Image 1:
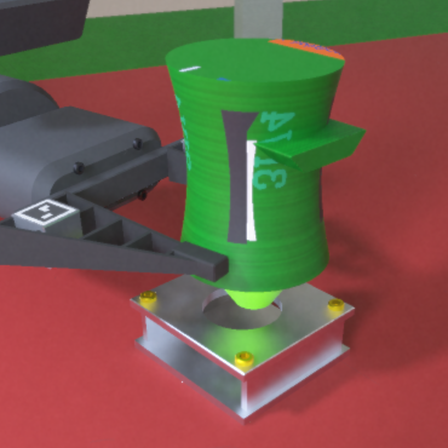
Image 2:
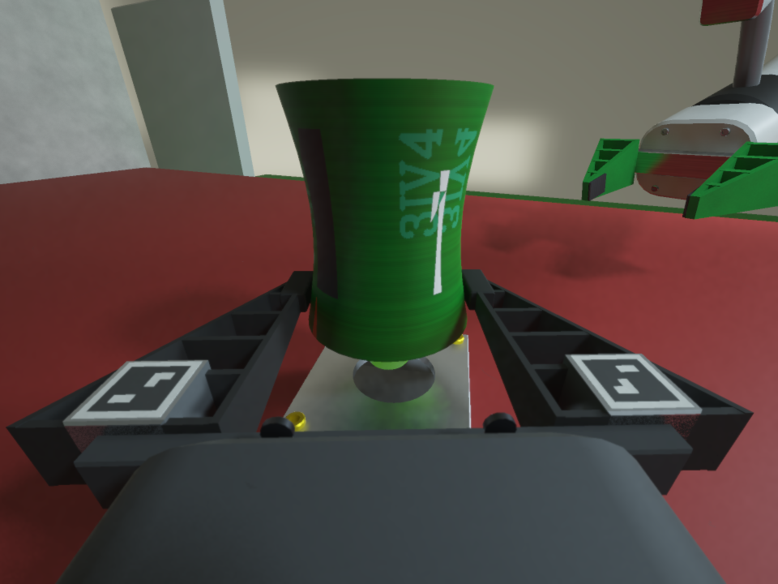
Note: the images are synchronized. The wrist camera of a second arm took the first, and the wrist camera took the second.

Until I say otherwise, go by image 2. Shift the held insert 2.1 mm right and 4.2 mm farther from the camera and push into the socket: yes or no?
No. That move goes the wrong way. Shift the held insert 2.1 mm right and 4.2 mm closer to the camera. Then slide it straight in.
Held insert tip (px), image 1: [253, 298]
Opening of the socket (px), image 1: [242, 306]
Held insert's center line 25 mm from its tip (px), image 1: [254, 243]
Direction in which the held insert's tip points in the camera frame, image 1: [-0.02, 0.83, 0.56]
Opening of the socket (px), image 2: [394, 372]
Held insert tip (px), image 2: [388, 357]
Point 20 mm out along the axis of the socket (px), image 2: [394, 329]
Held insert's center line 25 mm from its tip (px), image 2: [388, 302]
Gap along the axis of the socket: 4.2 mm
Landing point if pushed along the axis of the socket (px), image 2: [388, 365]
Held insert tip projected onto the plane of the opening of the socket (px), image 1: [253, 307]
